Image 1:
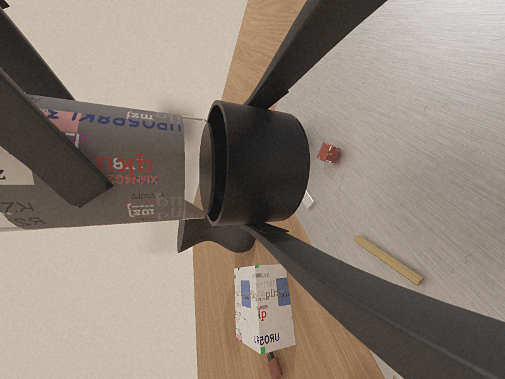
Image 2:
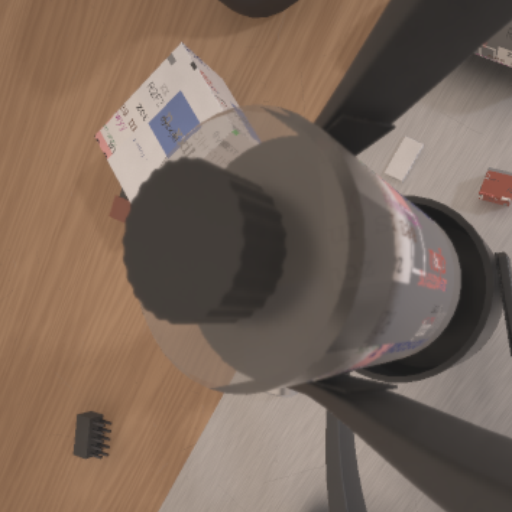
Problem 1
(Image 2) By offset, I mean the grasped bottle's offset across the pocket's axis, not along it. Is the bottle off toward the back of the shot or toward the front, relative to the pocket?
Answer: Toward the back
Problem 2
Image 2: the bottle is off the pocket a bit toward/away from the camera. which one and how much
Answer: away, 3.2 mm
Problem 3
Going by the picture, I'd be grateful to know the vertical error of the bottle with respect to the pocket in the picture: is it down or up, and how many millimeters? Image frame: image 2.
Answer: Up, 1.2 mm
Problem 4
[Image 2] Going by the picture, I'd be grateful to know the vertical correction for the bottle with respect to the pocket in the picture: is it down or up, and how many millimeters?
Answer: Down, 1.2 mm
